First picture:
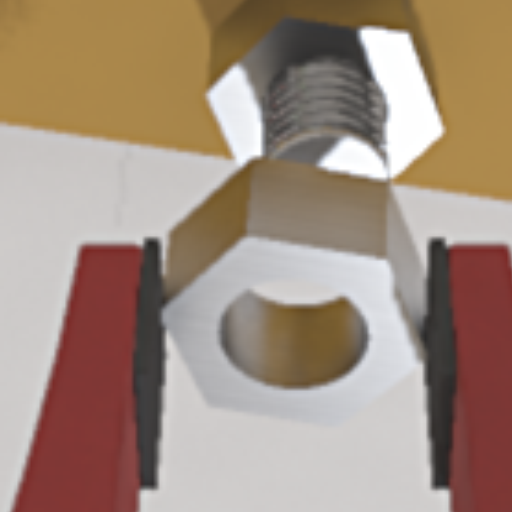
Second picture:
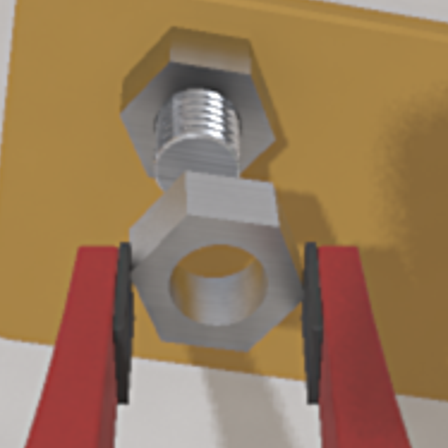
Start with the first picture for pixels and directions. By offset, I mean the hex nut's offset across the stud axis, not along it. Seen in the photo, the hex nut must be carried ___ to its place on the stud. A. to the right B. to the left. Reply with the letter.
A
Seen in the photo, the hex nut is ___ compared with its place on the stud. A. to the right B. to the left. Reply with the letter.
B
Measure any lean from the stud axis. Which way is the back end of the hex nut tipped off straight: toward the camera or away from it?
The back end is tipped away from the camera.
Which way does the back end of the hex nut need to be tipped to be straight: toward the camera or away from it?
The back end needs to be tipped toward the camera.
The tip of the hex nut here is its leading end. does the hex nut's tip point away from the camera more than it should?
no
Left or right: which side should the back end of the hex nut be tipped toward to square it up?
Right
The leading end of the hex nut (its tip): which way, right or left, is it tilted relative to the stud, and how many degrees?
Right, 3°
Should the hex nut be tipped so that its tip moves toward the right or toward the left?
Its tip should move toward the left.
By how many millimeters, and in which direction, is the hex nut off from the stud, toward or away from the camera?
2.4 mm toward the camera
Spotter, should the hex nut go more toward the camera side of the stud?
No
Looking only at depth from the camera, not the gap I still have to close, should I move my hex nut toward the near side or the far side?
Toward the far side.
